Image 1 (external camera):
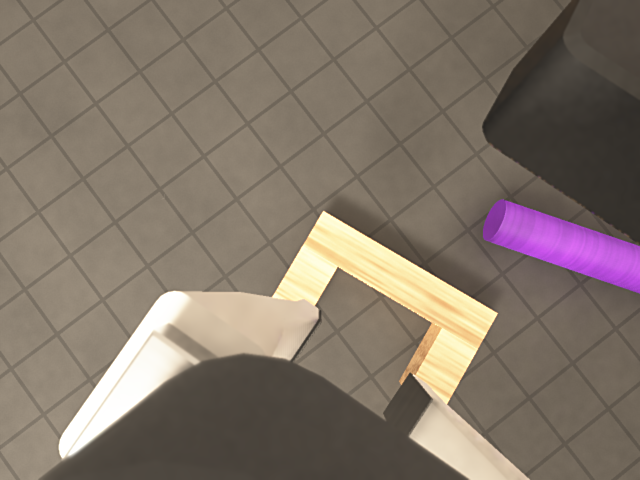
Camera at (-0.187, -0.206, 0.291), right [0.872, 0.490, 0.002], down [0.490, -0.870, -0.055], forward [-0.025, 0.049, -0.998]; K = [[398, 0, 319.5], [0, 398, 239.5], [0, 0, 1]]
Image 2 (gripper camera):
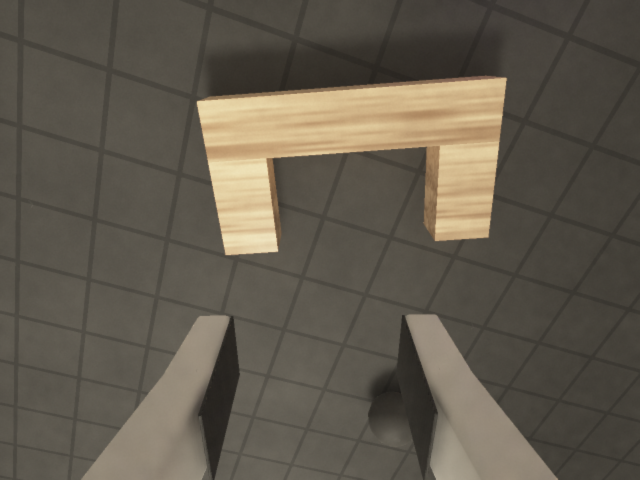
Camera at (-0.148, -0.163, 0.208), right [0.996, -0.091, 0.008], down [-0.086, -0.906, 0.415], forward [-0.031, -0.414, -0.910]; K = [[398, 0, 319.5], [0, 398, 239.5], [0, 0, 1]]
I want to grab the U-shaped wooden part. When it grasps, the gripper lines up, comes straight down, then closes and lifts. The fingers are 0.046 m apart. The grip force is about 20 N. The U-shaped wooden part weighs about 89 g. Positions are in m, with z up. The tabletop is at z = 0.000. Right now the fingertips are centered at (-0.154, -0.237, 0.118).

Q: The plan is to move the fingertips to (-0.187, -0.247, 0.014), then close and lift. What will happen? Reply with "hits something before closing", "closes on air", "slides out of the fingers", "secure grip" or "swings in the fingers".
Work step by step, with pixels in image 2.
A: Open fingertips: (216, 237) and (302, 237)
Their height above the table: 0.014 m
Way in: clear.
The fingers overlap it by 0.010 m from their tips.
Width at the pads: 0.028 m
Once gripped, the pads press on it head-on.
Weight: about 89 g
Center of mass: (350, 151), 0.068 m horizontally from the middle of where it's gripped
The pads can hold that.
Answer: secure grip
